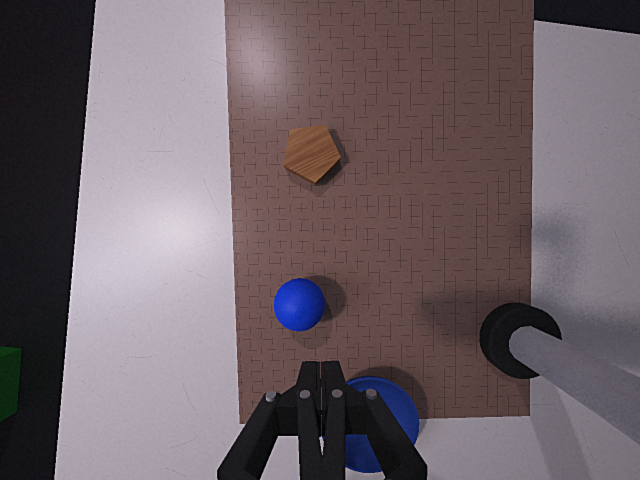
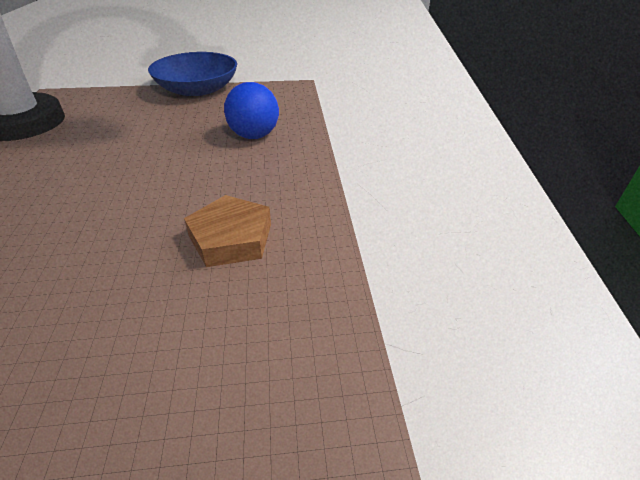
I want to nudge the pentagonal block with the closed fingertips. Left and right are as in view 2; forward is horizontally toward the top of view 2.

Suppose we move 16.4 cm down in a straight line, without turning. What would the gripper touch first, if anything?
The ball
